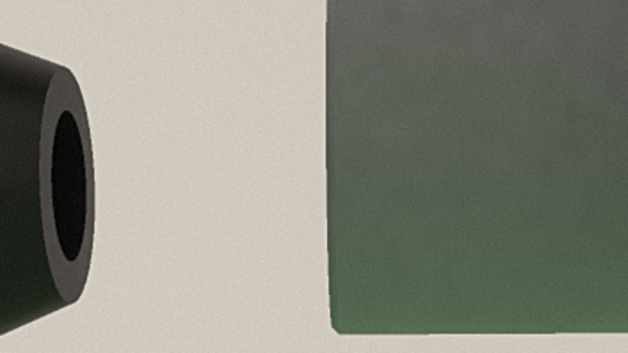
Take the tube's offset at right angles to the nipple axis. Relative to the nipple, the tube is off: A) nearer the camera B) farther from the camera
A
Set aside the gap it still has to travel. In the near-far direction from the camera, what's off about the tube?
It's too near the camera.
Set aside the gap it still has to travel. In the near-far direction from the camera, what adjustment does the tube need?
Move it farther from the camera.
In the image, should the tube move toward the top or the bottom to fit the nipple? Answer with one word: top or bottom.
bottom
